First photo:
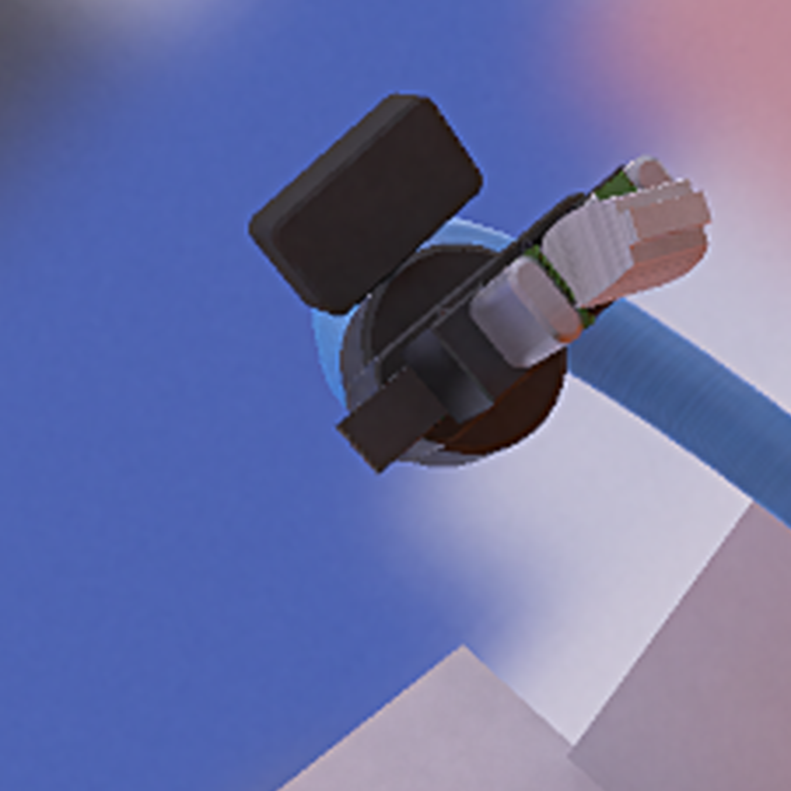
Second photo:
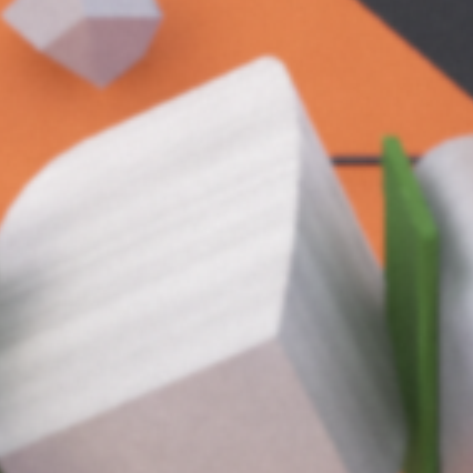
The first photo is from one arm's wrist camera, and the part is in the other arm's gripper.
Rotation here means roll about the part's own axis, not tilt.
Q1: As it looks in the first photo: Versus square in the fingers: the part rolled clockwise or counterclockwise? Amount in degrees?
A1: 22.7° clockwise

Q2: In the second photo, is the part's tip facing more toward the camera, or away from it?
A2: away

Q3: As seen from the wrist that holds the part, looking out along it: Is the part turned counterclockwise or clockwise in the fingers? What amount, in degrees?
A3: 22.7° counterclockwise
